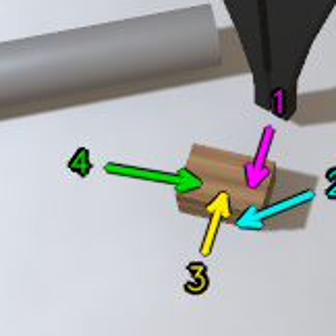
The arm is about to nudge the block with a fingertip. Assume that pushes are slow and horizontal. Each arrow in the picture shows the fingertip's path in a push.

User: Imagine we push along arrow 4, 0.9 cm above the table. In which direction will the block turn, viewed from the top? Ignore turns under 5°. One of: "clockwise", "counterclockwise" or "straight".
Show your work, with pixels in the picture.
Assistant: The push goes from (108, 167) to (196, 183).
In the picture, it goes mostly right.
The center of mass is at (226, 187).
The push's line passes through the center of mass.
Pushing right, through the center of mass, slides it with almost no turn.
Answer: straight
